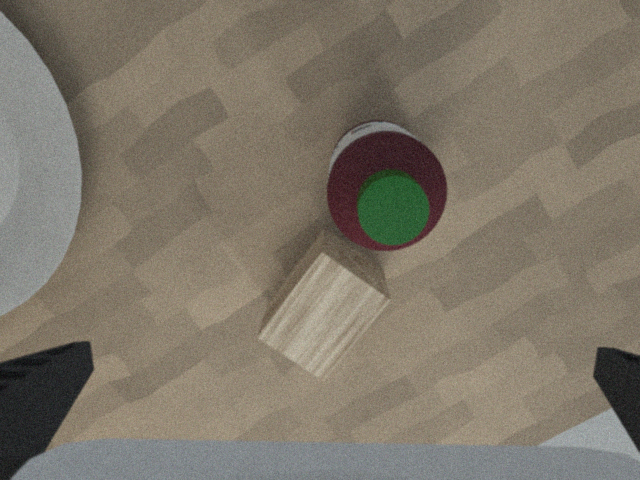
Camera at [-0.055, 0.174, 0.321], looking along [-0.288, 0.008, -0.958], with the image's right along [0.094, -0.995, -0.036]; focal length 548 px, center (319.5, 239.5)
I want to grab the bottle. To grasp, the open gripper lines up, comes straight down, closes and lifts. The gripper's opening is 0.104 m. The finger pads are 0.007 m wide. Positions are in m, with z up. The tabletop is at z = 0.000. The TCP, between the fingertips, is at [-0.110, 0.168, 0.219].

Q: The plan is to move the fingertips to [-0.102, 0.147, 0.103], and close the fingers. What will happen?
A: It's held firmly, and lifts cleanly.

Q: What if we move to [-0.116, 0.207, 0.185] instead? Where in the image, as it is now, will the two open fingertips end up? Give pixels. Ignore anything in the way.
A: [4, 300] and [386, 303]
